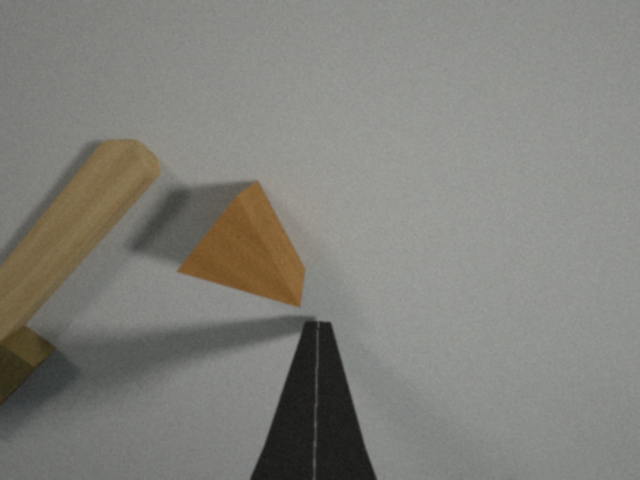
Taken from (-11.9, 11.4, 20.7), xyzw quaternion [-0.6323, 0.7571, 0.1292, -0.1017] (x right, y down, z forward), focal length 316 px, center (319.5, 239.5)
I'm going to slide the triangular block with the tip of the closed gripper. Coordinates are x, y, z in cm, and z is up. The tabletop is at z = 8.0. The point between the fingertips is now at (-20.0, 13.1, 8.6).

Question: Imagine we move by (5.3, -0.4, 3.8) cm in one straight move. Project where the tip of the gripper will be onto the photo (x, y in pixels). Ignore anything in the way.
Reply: (295, 243)

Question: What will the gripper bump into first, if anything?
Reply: The triangular block

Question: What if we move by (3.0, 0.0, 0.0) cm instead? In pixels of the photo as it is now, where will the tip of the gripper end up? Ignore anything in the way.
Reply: (305, 266)
